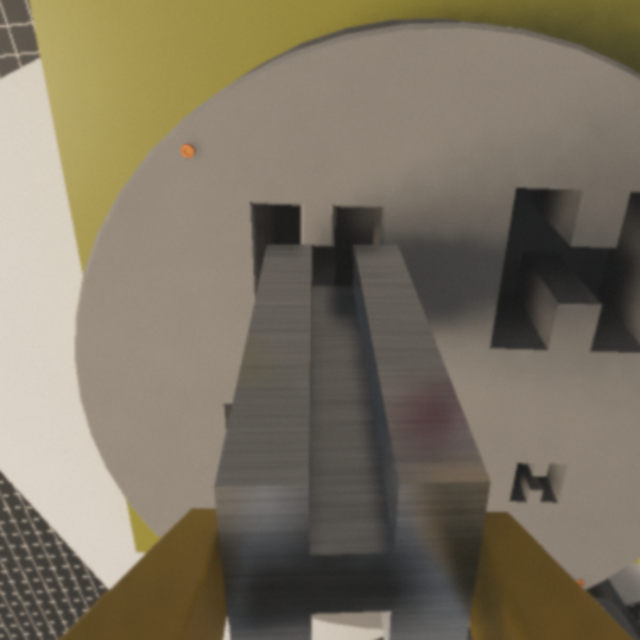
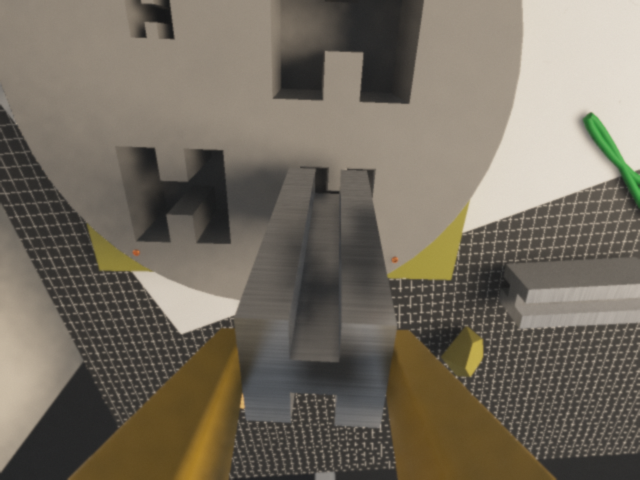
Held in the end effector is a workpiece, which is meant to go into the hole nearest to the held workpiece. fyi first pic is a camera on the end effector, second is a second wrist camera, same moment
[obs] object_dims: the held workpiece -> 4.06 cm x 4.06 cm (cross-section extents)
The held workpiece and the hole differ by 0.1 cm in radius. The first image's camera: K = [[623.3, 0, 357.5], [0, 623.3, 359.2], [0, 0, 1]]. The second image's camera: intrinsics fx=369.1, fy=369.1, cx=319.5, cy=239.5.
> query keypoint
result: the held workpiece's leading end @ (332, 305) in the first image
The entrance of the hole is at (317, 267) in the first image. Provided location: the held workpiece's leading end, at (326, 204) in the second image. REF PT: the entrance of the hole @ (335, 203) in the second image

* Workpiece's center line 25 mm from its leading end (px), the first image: (334, 338)
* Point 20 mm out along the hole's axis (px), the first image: (314, 290)
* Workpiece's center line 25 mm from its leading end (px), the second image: (325, 225)
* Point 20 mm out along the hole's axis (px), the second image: (336, 217)
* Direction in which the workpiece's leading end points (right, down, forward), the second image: [0.05, -0.49, 0.87]
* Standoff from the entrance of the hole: 18 mm
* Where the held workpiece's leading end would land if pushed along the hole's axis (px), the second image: (325, 193)
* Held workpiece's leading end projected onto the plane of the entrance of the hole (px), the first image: (333, 284)
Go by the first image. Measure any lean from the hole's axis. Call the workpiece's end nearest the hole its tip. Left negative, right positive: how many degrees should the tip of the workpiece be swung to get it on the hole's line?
3°
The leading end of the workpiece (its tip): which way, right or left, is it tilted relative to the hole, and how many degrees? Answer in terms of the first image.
Left, 3°
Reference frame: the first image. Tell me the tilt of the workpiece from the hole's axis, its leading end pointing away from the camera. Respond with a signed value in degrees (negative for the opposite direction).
2
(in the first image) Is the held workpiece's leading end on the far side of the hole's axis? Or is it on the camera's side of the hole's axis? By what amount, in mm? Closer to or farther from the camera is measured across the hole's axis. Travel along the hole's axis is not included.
6 mm to the far side
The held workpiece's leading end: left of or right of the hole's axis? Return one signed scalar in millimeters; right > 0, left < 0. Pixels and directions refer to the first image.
6
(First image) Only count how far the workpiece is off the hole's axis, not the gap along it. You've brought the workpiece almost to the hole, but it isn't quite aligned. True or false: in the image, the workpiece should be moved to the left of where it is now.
True
